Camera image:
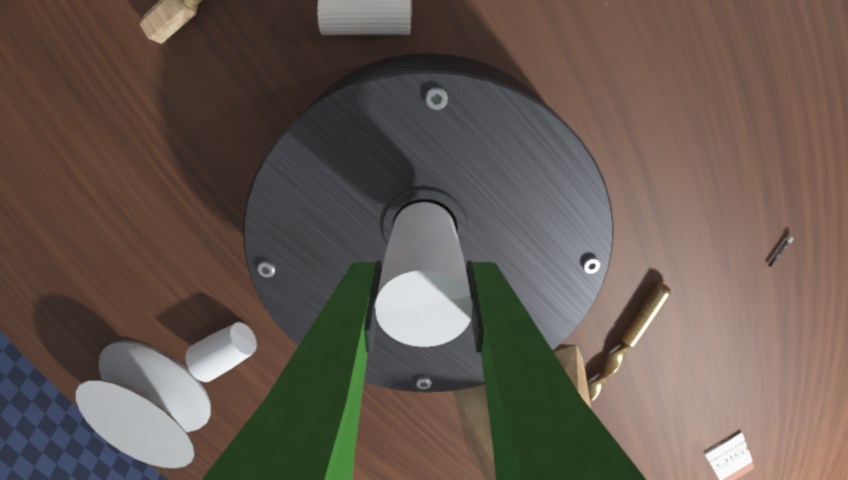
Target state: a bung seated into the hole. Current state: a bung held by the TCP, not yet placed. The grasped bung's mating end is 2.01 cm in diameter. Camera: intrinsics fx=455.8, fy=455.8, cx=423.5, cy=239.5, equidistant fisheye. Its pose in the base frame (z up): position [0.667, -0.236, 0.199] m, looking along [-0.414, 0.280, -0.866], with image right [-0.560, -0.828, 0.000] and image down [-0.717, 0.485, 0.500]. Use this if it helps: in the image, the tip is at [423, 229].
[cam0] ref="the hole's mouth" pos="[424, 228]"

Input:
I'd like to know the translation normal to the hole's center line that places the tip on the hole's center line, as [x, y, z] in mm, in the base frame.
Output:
[-4.1, 2.5, 0.0]

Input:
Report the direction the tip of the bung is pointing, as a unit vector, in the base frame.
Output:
[0.00, 0.00, -1.00]

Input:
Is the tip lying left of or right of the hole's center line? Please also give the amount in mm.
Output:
left, 0.2 mm

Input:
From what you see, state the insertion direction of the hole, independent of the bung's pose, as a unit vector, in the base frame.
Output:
[0.00, 0.00, -1.00]

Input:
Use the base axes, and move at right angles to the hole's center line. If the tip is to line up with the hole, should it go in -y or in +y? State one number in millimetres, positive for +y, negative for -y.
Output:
+2.5

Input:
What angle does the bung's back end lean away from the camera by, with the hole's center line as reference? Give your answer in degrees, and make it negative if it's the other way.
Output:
0.0

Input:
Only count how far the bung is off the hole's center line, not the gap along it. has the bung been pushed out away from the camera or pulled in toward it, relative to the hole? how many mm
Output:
pulled in toward the camera, 4.8 mm

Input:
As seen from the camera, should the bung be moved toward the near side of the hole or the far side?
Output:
far
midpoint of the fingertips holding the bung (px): [424, 270]
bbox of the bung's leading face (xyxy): [394, 202, 453, 255]
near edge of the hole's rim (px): [424, 198]
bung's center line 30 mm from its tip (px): [423, 292]
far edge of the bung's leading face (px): [424, 255]
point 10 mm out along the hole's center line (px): [424, 245]
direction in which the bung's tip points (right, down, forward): [0.00, -0.50, 0.87]
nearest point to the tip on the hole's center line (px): [424, 244]
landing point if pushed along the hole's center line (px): [423, 214]
